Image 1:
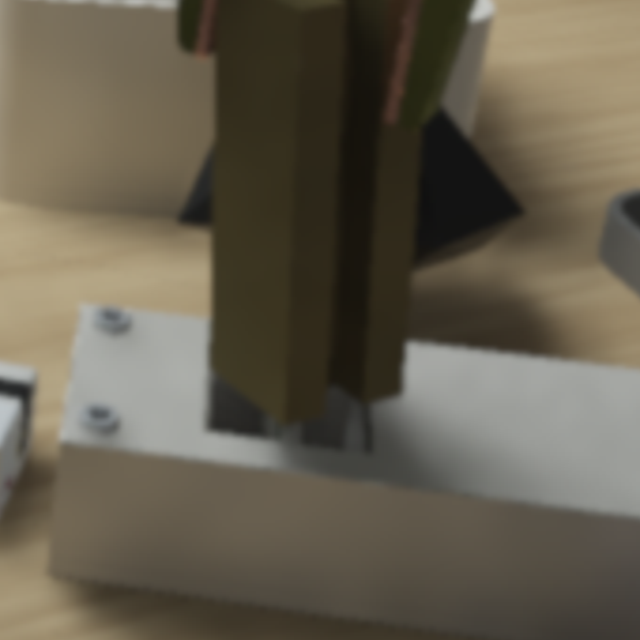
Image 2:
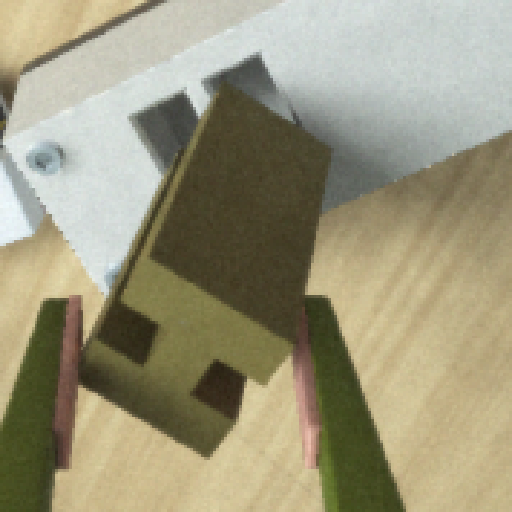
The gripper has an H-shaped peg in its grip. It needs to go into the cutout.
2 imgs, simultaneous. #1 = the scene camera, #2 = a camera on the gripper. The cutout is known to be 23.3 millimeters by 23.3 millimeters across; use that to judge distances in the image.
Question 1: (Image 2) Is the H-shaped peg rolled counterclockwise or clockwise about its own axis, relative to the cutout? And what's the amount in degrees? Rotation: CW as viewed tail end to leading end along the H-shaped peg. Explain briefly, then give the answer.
Across its leading end, its midline runs from (191, 131) to (298, 197)
Matched to the cutout, that would run from (217, 109) to (272, 217)
So it's rolled about 33° counterclockwise
Final answer: 33 degrees counterclockwise
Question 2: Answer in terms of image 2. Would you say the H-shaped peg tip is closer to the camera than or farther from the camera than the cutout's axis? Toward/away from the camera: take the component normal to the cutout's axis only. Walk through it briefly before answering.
Image 2: leading end at (245, 164), cutout at (228, 145)
Image 1: leading end at (304, 381), cutout at (287, 392)
Let g be the gap along the axis, d the offset away from image 2's camera, and s the offset to the right in image 2
s ≈ 2.7 mm
In image 2 it looks 3.2 mm out along the axis: 0.45 g + 0.89 d - 0.01 s = 3.2
In image 1 it looks 2.2 mm out along the axis: 0.81 g - 0.56 d - 0.19 s = 2.2
Solving: g = 4.3 mm, d = 1.4 mm
Final answer: farther
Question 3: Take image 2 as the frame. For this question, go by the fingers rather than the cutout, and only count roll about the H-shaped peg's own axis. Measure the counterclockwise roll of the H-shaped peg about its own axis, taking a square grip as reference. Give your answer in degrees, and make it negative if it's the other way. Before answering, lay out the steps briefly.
Across its leading end, its midline runs from (191, 131) to (298, 197)
Square in the fingers, that would run from (183, 160) to (308, 167)
So it's rolled about 31° clockwise
Final answer: -31
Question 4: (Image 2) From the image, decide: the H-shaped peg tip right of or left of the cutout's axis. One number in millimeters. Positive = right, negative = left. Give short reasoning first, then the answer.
Leading end at (245, 164), cutout at (228, 145)
Gap along the axis ≈ 4.4 mm
Pushed straight in, it lands at (244, 152)
Its miss has a component of 16.2 px right
Scale that way ≈ 5.91 px/mm
Offset = 16.2 / 5.91 = 2.7 mm
Final answer: 2.7
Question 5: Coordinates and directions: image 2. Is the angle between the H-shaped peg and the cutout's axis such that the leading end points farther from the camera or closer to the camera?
farther
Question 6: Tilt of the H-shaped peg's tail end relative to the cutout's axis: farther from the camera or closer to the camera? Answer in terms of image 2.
closer
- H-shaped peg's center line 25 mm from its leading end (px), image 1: (310, 233)
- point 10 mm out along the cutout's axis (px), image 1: (296, 341)
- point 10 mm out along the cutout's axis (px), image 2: (229, 173)
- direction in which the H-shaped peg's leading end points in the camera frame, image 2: [0.18, -0.51, 0.84]
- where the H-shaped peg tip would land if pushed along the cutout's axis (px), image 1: (300, 403)
